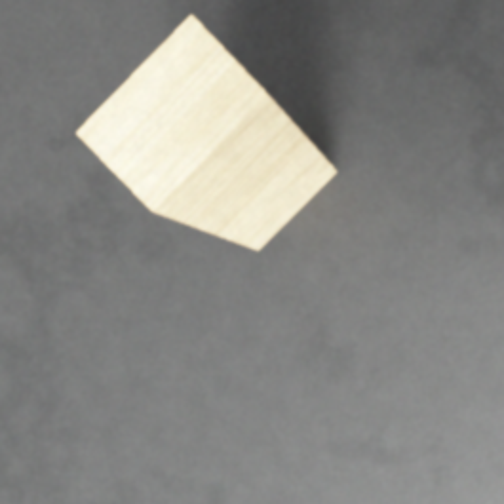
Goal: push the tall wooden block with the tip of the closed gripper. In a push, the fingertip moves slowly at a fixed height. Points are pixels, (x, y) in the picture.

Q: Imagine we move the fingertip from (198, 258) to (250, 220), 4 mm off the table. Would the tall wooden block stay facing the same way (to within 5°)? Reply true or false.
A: false
